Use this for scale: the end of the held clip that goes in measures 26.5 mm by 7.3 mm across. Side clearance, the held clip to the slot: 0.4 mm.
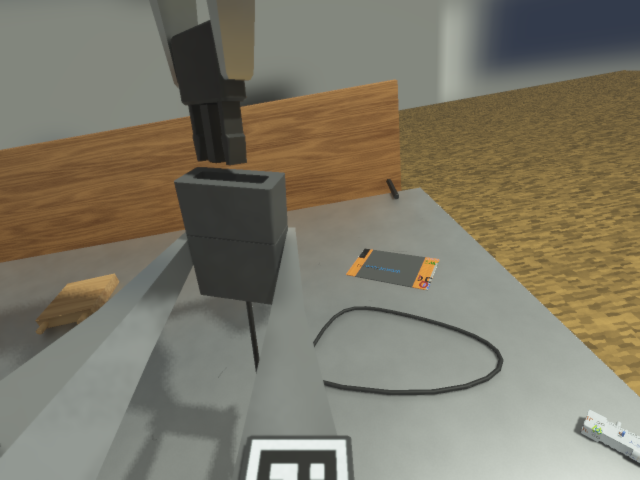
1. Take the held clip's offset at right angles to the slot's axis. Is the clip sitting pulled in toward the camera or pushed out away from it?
Pushed out away from the camera, 6.7 mm.

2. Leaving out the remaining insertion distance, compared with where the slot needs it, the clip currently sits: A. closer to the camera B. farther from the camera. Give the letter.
B

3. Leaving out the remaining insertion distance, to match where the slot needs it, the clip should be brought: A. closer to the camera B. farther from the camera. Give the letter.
A

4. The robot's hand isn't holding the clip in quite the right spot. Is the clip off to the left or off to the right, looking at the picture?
It's off to the left.

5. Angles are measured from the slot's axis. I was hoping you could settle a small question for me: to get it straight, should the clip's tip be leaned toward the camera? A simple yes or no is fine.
No

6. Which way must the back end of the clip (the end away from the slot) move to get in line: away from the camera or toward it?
Toward it
